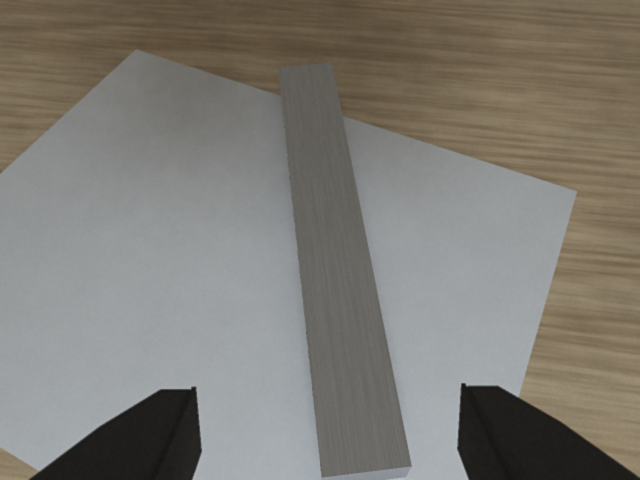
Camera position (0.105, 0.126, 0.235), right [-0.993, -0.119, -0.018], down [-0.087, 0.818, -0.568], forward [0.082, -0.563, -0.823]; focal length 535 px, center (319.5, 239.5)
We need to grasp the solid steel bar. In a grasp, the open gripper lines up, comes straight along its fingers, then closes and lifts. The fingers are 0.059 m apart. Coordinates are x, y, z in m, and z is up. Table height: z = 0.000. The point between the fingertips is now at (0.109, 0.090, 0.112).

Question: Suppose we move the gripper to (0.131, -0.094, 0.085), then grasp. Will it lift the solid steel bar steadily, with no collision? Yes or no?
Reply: No

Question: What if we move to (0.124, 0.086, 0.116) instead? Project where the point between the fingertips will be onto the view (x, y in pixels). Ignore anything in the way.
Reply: (265, 386)

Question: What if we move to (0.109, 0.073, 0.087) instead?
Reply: (335, 381)

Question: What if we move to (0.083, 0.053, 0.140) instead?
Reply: (466, 224)

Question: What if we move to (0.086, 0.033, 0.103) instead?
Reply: (427, 243)
